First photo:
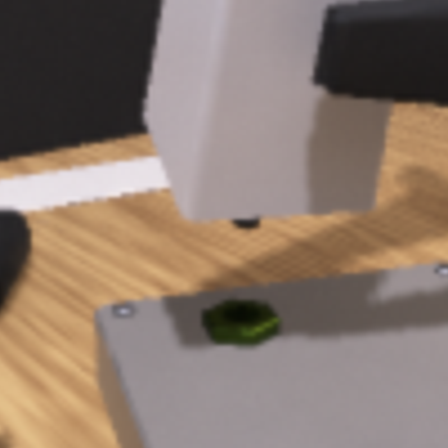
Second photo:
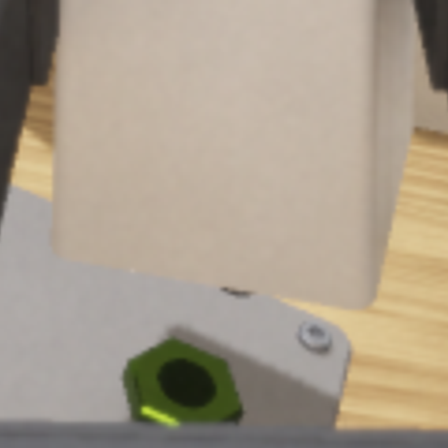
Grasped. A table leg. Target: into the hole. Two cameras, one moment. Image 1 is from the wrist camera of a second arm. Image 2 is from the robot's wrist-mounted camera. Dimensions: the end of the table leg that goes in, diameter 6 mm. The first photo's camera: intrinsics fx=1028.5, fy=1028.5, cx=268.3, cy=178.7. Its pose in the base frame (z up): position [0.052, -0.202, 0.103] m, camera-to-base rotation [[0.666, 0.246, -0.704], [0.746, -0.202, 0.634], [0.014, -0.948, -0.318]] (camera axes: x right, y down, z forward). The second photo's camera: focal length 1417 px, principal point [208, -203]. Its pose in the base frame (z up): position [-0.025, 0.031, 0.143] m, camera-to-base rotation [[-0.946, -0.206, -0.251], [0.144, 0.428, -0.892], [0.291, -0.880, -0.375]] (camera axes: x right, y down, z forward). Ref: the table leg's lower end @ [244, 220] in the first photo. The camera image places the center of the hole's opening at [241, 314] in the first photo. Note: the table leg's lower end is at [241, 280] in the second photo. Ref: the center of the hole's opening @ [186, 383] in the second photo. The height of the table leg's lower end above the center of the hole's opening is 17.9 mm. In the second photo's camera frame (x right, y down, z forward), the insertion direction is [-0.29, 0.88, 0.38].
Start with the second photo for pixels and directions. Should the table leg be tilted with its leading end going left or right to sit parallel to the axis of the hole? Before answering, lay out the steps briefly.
Leading end at [241, 280]
30 mm back along its center line: [244, 52]
If it were straight, that would be at [326, 66]
The difference has a component of 81.8 px left
At about 9.52 px/mm, that's 81.8 / 9.52 = 8.6 mm
Its top leans asin(8.6 / 30) = 17° that way, so its leading end points right
Answer: left
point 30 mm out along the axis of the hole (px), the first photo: [242, 160]
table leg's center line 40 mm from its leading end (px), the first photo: [279, 21]
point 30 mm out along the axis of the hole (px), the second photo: [263, 187]
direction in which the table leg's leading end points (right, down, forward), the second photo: [0.00, 0.93, 0.37]
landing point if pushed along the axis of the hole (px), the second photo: [196, 393]
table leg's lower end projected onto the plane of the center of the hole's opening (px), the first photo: [244, 310]
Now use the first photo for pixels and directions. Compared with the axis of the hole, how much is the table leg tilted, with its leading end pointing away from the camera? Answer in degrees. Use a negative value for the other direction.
15
